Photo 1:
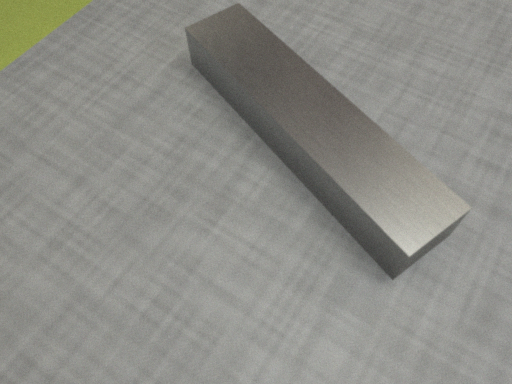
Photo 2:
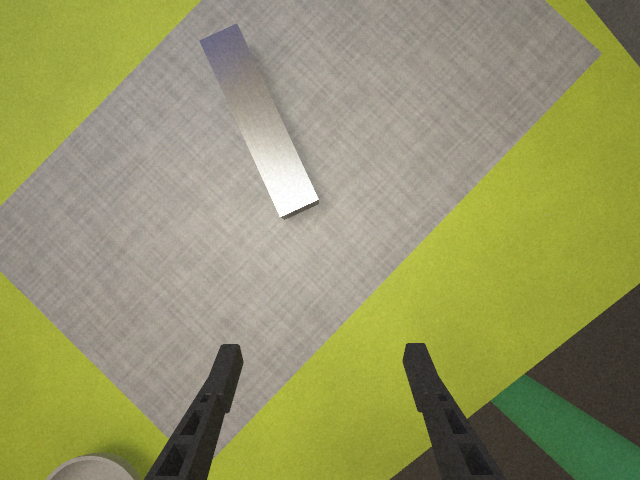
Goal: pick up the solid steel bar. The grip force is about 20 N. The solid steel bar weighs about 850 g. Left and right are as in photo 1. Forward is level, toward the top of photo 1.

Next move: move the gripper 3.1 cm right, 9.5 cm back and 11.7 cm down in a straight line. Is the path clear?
No.
